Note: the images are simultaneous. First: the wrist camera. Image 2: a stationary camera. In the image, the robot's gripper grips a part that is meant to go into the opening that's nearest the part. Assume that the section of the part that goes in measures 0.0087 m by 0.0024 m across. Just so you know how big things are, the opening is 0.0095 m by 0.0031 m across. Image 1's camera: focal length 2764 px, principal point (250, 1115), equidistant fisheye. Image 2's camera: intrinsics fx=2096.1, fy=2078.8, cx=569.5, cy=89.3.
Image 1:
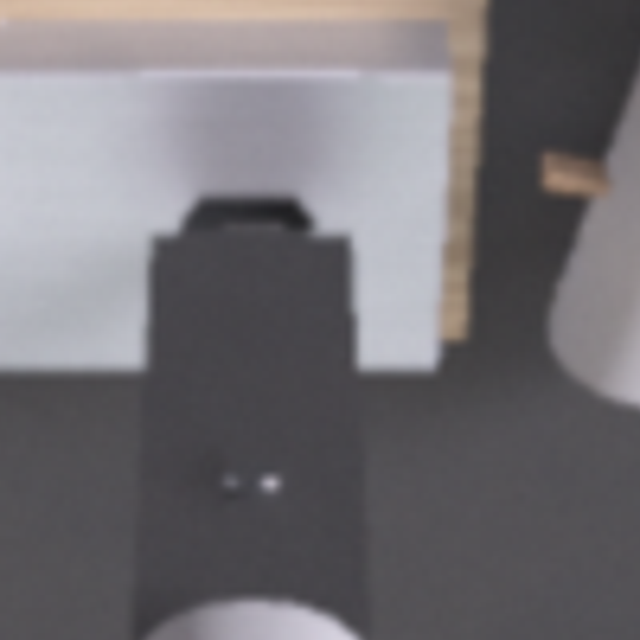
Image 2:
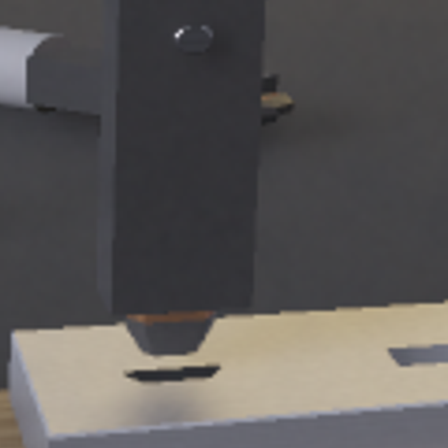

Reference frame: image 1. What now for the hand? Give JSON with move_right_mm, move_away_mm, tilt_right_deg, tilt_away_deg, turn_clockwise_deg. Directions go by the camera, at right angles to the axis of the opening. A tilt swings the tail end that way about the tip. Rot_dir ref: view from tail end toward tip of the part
{"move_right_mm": -0.2, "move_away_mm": -0.2, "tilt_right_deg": 0, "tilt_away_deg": 0, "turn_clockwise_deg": 0}
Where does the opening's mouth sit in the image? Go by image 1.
(248, 212)
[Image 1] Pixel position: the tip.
(251, 232)
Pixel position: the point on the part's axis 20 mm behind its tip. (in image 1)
(251, 413)
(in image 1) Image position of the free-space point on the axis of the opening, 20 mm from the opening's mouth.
(247, 389)
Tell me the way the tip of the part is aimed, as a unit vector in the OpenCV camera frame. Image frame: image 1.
[0.00, -0.79, 0.61]
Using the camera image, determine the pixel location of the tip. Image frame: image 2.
(172, 352)
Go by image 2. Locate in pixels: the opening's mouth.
(174, 374)
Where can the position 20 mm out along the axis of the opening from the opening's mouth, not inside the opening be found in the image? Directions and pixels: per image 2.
(180, 175)
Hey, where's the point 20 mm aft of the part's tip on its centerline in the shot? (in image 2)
(178, 151)
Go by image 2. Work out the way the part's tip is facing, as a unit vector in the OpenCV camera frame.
[-0.08, 0.96, 0.26]
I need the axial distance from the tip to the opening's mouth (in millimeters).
2.2
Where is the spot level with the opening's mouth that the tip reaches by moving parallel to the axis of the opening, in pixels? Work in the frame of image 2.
(171, 374)
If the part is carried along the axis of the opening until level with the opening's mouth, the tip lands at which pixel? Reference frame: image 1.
(251, 214)
